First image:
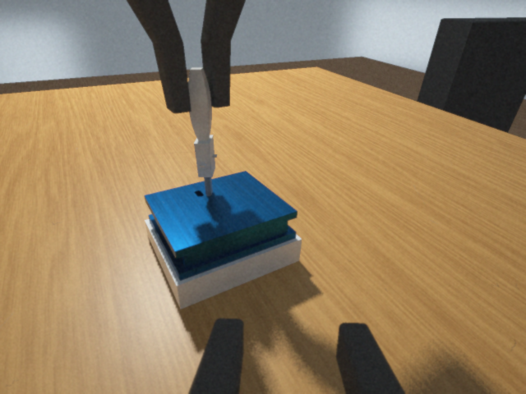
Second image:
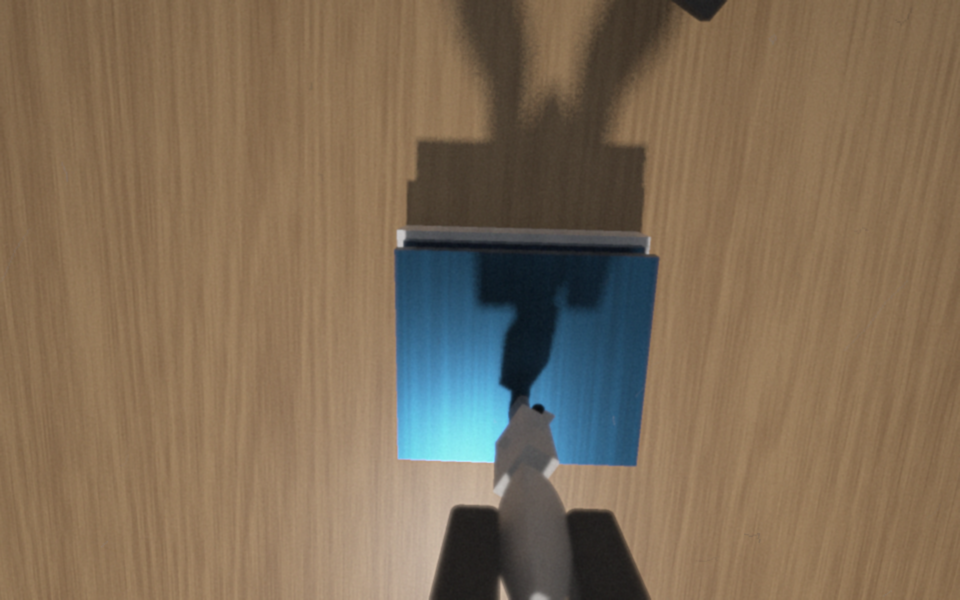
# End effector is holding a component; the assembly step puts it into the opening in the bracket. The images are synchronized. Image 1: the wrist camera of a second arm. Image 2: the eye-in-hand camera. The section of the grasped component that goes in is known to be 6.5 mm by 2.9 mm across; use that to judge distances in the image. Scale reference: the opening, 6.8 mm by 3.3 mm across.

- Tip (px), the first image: (209, 193)
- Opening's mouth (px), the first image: (199, 193)
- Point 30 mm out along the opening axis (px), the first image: (192, 135)
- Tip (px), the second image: (518, 407)
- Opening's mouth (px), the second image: (537, 416)
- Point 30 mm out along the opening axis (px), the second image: (549, 495)
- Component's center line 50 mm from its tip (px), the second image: (535, 565)
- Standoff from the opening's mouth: 0.2 mm
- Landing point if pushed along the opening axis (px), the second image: (518, 406)
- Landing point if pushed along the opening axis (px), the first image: (209, 193)
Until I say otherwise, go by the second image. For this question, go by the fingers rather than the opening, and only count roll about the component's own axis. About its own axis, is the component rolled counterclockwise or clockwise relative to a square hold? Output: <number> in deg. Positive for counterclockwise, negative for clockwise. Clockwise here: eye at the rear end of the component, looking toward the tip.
-31
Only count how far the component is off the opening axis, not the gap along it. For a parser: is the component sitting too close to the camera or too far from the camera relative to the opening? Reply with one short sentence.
It is too close to the camera.
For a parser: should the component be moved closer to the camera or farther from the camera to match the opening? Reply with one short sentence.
It should be moved farther from the camera.
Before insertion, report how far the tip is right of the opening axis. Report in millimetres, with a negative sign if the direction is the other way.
-4.1
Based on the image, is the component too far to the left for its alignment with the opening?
Yes
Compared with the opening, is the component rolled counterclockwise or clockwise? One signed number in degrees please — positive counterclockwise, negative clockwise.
-31
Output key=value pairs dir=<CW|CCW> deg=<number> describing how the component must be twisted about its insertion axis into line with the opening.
dir=CCW deg=31
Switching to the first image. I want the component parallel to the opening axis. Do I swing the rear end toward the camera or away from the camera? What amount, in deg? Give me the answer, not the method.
0 degrees
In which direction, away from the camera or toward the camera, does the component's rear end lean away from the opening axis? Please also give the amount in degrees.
0 degrees
